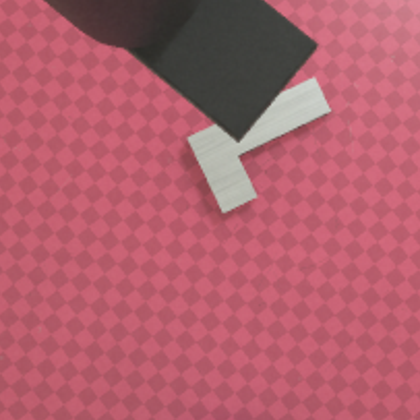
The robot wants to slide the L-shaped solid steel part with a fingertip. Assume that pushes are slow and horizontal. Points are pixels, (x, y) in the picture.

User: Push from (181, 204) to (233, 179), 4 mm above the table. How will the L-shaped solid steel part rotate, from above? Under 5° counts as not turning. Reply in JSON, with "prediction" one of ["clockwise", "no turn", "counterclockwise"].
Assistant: {"prediction": "counterclockwise"}
